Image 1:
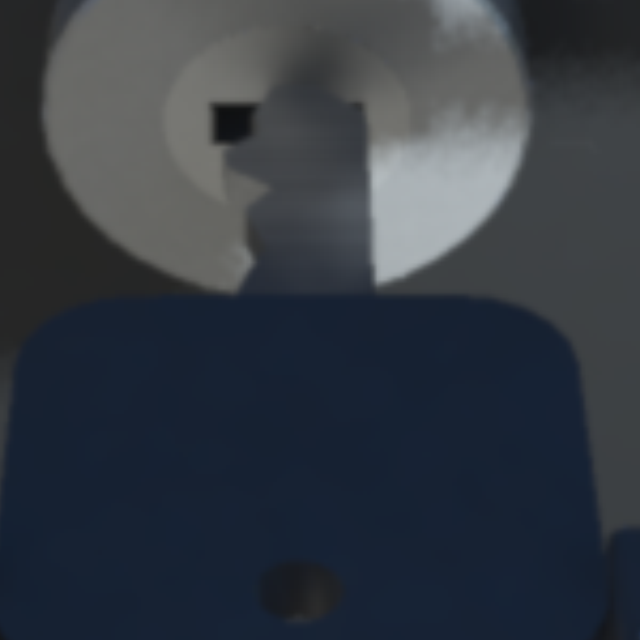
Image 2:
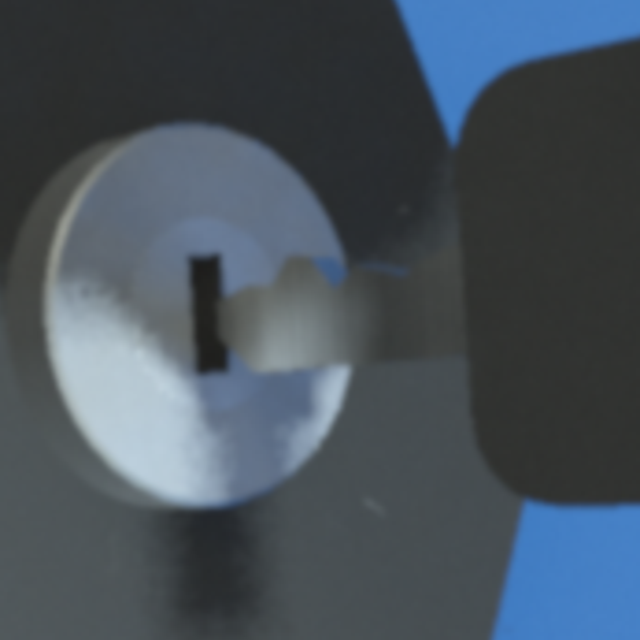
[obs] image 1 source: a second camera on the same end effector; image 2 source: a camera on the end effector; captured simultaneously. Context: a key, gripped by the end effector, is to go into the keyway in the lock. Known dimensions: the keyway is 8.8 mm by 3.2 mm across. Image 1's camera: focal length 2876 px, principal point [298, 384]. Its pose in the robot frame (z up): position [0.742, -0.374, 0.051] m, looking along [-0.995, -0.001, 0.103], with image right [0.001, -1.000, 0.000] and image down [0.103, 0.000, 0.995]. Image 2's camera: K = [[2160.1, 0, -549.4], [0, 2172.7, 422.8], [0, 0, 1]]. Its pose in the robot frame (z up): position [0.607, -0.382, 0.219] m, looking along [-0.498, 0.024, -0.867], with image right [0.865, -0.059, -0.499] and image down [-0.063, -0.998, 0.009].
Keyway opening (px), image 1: [287, 123]
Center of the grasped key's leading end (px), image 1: [294, 103]
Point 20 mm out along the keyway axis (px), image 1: [286, 366]
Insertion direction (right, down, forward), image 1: [0.00, -0.70, 0.71]
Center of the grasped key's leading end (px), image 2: [230, 318]
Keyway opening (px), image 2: [208, 314]
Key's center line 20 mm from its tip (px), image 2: [470, 292]
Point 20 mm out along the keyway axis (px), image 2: [421, 286]
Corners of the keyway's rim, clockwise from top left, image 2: [186, 254], [221, 253], [229, 373], [194, 375]
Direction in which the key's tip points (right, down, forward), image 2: [-0.47, 0.04, 0.88]
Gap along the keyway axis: 0.3 mm
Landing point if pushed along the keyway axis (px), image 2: [227, 319]
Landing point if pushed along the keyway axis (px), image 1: [294, 99]
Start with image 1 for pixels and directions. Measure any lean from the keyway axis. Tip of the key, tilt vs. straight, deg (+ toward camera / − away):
-6°
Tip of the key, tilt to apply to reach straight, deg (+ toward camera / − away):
6°
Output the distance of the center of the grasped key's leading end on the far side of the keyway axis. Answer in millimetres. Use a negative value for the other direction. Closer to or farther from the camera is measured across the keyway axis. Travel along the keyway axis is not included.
-1.7
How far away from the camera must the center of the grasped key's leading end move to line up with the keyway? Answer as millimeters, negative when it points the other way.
+1.7
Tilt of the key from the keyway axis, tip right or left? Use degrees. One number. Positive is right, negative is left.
0
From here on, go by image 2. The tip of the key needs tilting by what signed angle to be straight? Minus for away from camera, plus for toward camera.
-6°
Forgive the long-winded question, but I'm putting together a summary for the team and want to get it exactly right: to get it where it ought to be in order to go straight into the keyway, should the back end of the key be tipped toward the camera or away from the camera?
Toward
